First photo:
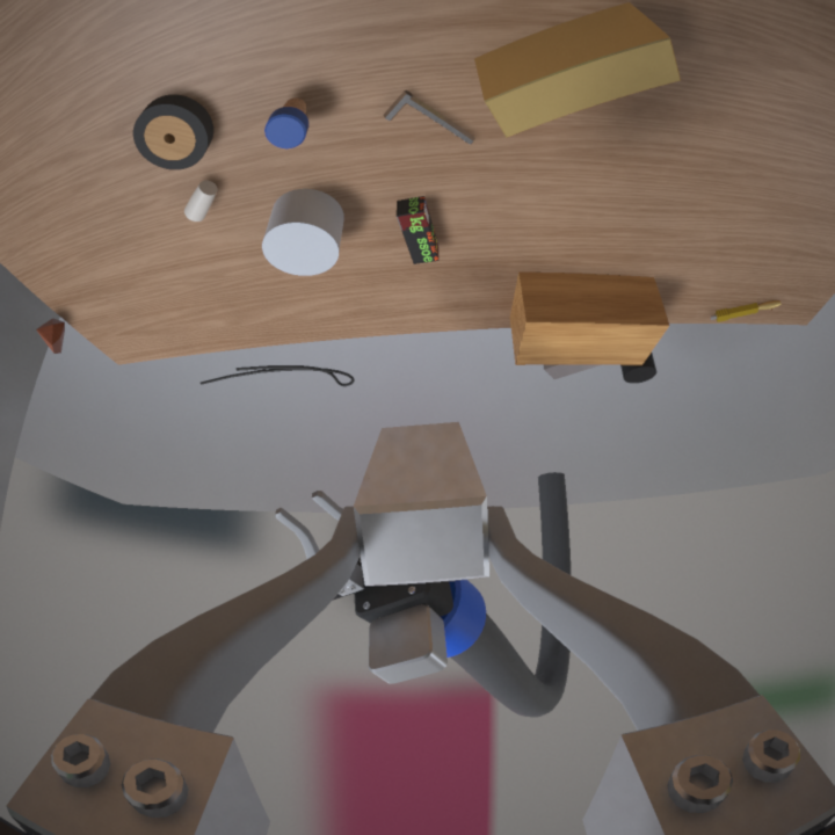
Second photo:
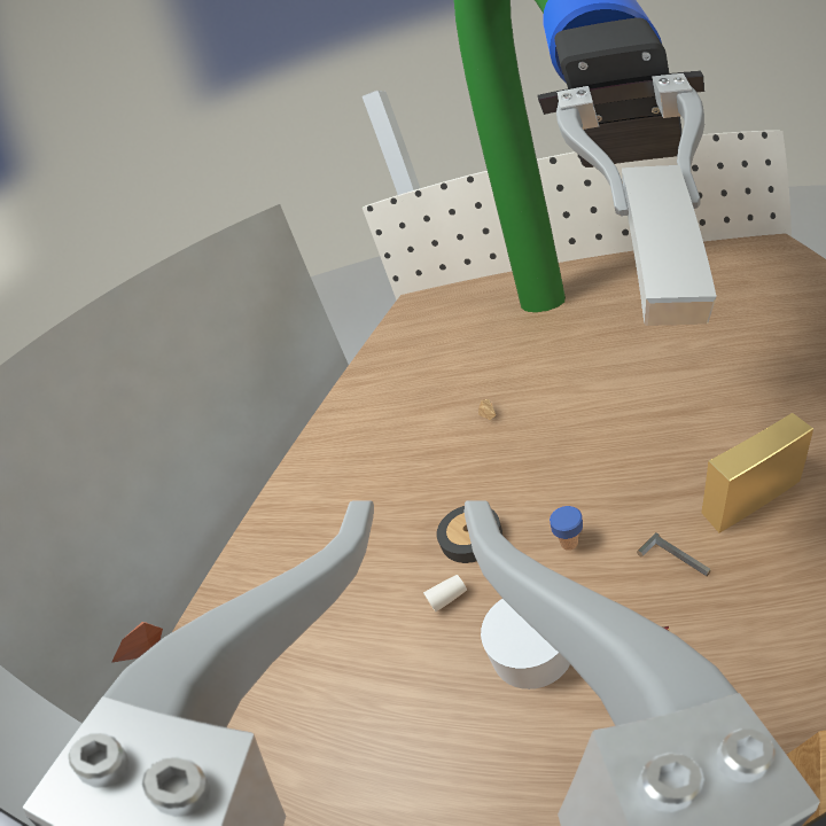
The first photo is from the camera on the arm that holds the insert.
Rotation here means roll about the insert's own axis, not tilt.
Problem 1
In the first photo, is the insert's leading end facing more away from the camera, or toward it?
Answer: away

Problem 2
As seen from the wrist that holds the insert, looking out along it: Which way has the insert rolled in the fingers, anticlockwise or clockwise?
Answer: anticlockwise

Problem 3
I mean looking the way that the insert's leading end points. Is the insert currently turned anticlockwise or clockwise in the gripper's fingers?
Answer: anticlockwise

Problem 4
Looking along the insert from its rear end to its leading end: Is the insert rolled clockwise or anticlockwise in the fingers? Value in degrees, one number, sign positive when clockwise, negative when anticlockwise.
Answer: -5

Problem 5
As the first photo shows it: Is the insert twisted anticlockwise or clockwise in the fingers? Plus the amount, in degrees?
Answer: 5° anticlockwise

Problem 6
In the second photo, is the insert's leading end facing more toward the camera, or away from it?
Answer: toward
